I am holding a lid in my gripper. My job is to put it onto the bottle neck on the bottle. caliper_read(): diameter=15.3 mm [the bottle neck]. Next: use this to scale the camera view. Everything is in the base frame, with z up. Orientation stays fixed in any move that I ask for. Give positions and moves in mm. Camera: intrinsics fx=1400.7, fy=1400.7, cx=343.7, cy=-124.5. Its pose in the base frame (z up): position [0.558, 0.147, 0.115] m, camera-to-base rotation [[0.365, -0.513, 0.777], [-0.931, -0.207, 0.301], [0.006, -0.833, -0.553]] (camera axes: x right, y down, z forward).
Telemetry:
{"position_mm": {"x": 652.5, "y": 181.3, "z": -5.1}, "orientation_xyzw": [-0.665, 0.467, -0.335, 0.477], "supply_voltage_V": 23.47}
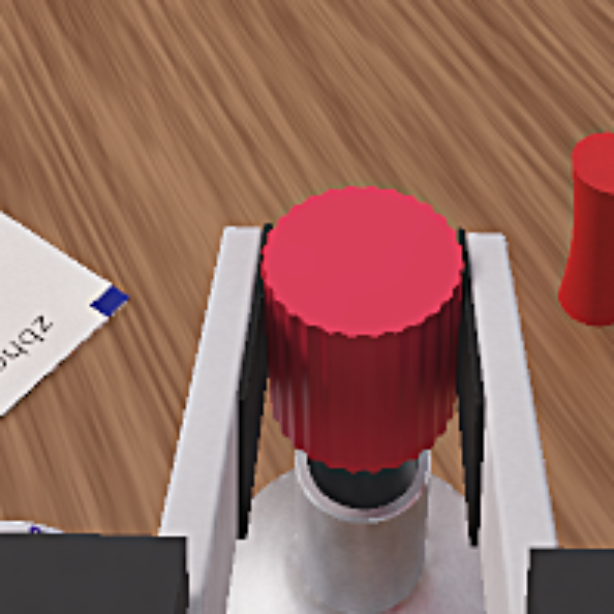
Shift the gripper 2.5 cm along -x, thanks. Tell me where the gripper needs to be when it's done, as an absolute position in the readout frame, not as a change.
{"x": 627.5, "y": 181.3, "z": -5.1}

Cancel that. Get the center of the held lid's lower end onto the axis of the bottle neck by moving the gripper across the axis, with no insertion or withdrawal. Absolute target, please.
{"x": 654.0, "y": 181.7, "z": -5.1}
